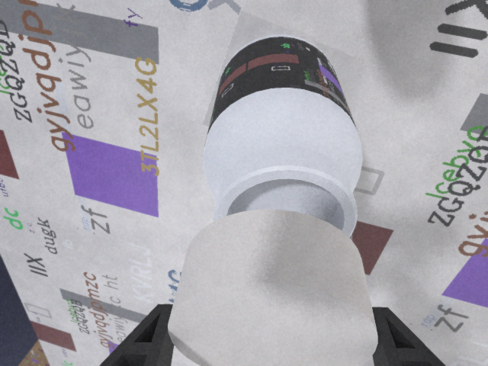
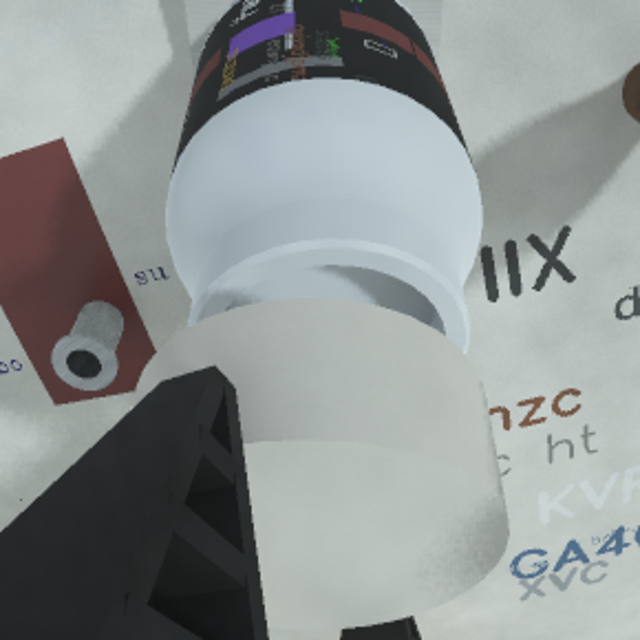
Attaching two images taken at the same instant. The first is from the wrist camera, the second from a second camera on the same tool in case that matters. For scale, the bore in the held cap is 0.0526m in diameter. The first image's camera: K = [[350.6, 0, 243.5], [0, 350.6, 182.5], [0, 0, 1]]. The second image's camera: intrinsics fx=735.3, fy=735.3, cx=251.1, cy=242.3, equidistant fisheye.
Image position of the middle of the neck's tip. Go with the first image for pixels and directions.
(284, 224)
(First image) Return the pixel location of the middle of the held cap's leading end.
(271, 270)
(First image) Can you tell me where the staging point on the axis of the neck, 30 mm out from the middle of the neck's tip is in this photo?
(288, 299)
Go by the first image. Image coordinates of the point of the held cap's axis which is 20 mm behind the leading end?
(270, 330)
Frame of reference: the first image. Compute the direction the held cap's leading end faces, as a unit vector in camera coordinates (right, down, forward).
[0.08, -0.64, 0.76]
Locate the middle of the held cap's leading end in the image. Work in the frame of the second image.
(309, 426)
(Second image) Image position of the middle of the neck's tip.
(329, 352)
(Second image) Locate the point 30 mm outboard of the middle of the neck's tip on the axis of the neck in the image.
(333, 498)
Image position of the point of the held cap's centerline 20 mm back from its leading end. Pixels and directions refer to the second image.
(307, 536)
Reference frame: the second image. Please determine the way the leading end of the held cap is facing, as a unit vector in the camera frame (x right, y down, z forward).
[0.06, -0.62, 0.78]
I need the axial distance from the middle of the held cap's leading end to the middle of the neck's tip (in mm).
18.7 mm
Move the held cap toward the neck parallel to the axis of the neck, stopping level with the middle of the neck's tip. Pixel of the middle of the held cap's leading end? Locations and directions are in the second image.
(309, 339)
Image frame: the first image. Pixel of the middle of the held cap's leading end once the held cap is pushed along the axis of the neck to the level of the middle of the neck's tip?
(271, 227)
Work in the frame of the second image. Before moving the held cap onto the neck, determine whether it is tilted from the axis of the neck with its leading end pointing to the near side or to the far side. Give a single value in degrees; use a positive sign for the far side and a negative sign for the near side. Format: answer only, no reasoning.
1.9
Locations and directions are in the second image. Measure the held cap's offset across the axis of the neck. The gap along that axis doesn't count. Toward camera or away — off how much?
3.7 mm toward the camera.
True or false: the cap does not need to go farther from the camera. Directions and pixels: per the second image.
False
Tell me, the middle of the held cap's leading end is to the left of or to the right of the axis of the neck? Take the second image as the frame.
Left
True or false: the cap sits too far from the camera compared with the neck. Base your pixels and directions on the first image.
True
